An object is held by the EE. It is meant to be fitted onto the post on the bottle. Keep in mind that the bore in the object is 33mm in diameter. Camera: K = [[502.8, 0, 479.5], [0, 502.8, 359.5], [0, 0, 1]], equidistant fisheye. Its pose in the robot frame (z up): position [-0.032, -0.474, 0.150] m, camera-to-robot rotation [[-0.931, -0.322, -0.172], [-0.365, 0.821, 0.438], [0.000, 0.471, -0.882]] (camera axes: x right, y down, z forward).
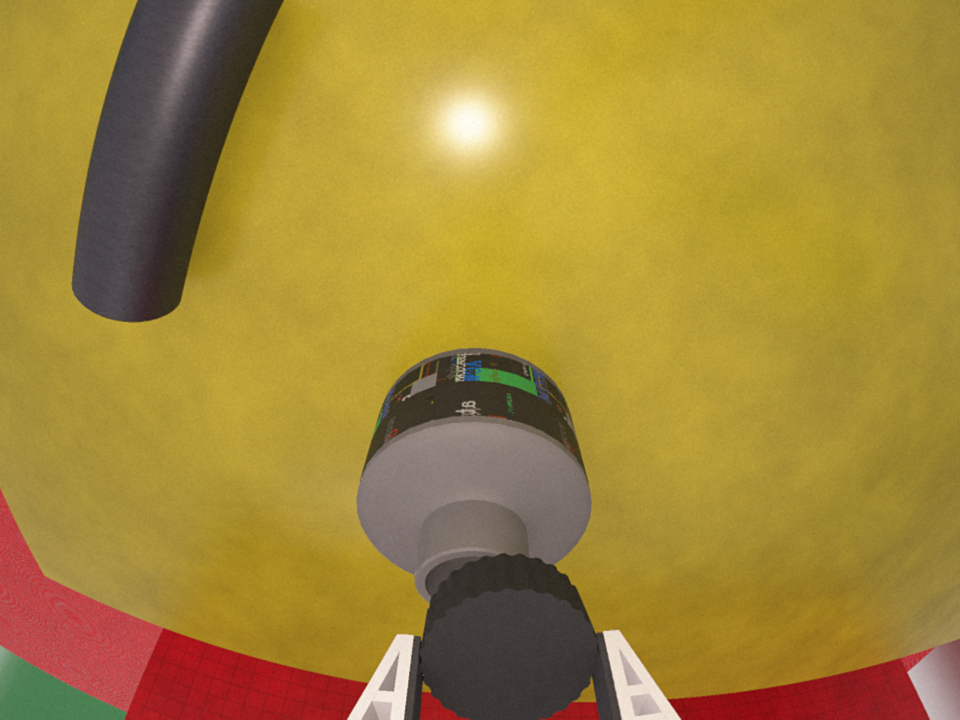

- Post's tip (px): (472, 586)
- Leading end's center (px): (505, 622)
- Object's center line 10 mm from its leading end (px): (508, 644)
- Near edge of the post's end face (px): (471, 551)
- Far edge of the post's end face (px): (474, 615)
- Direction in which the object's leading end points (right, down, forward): [-0.01, -0.03, 1.00]
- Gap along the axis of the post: 13.1 mm
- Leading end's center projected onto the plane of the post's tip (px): (503, 581)
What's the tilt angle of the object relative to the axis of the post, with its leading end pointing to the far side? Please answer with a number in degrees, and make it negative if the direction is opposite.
26
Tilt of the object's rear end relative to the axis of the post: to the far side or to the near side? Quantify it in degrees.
Near side, 26°
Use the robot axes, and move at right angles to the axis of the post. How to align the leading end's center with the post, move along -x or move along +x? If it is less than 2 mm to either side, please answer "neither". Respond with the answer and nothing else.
+x
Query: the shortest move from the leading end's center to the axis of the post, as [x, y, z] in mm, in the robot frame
[6.8, 4.9, 0.0]
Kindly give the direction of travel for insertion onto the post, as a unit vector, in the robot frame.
[0.00, 0.00, -1.00]
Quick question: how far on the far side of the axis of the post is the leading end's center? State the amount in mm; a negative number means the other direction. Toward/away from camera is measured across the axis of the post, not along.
-1.9
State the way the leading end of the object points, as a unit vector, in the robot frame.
[-0.15, 0.42, -0.90]
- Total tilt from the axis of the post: 26°
